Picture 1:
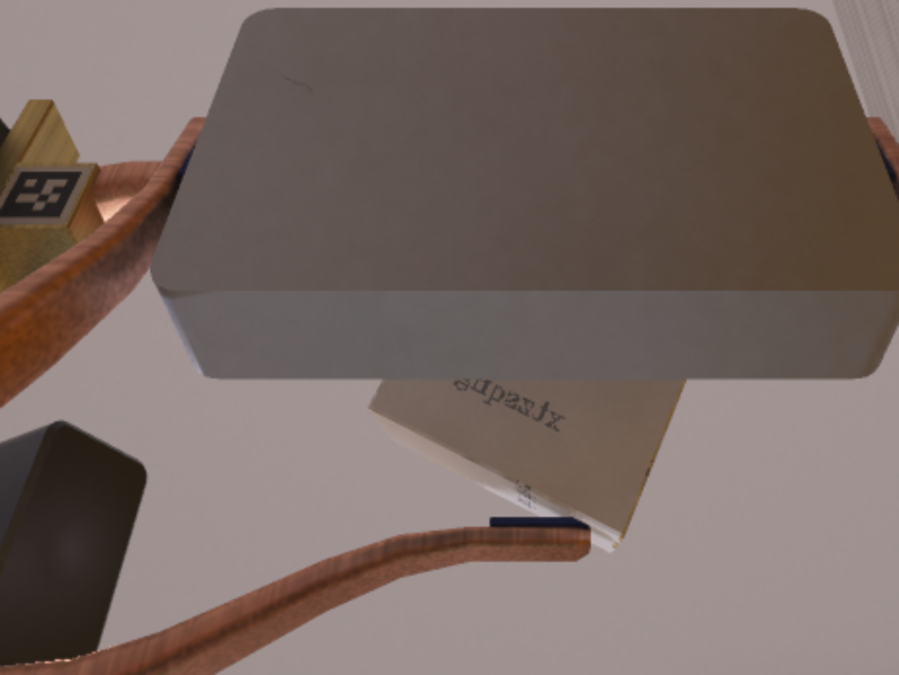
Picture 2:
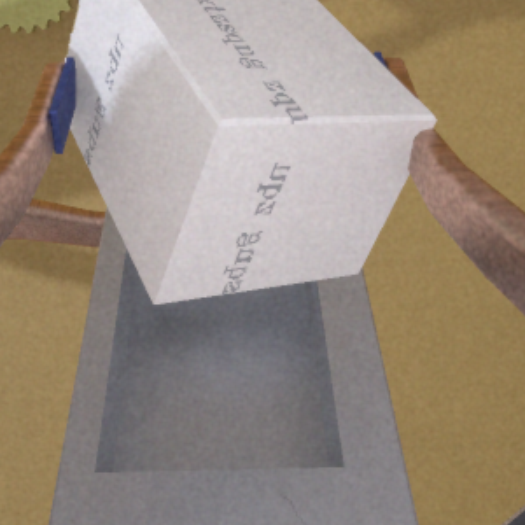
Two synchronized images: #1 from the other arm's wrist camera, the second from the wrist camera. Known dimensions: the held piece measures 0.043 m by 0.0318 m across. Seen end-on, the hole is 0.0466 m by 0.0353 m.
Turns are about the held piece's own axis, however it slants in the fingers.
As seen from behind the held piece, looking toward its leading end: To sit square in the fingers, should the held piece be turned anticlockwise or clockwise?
Clockwise
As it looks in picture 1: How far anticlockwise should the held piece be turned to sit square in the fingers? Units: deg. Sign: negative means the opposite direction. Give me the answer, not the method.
+26
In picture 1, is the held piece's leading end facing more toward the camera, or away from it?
Toward
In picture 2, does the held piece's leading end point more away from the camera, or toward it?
Away
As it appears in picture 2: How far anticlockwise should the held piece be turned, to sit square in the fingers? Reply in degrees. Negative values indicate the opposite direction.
-26
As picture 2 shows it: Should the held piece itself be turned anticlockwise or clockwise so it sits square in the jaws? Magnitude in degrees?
Clockwise, 26°
